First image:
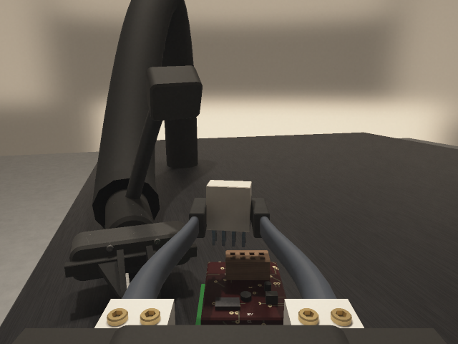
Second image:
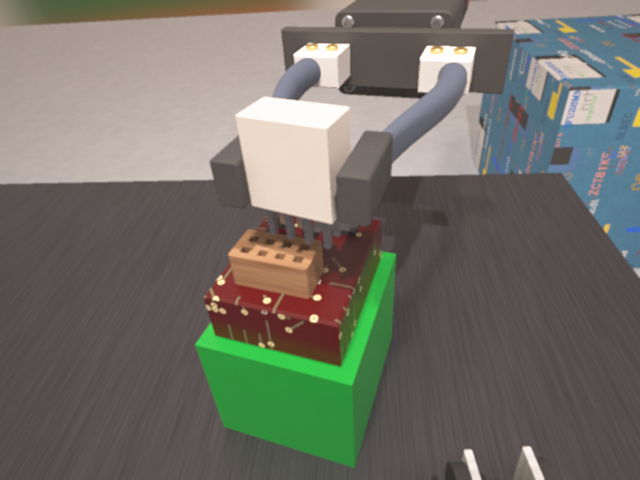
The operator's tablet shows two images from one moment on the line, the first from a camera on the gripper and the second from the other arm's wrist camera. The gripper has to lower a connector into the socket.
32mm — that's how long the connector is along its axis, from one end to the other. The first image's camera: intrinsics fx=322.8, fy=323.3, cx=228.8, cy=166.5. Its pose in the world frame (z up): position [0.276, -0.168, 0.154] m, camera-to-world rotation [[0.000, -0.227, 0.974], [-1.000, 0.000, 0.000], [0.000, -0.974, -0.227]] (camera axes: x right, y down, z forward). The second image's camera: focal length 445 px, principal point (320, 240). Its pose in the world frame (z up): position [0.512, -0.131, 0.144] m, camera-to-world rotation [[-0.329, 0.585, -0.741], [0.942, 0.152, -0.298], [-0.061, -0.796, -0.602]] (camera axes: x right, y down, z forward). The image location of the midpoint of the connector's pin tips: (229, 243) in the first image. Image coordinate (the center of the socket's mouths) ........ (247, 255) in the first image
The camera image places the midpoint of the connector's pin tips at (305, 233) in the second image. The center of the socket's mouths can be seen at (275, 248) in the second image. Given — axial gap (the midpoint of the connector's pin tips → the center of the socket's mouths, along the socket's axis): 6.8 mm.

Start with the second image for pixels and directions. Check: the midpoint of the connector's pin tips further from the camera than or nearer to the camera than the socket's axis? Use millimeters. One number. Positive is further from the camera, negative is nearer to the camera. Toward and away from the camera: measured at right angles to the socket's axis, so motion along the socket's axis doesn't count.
-4.7
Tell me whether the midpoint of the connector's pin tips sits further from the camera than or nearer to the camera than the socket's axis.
nearer
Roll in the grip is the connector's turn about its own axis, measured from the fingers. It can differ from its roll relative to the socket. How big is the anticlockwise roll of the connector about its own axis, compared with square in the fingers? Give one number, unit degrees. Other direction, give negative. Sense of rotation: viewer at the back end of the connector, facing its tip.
-7
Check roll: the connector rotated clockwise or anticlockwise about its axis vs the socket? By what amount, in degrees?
clockwise, 7°
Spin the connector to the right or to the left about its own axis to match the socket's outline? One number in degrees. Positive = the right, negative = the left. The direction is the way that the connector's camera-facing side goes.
7
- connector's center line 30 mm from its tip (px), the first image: (229, 187)
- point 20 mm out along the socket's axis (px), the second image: (265, 183)
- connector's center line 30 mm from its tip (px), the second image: (293, 120)
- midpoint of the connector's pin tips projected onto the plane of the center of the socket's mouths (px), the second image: (307, 254)
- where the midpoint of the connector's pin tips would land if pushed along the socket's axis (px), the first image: (229, 255)
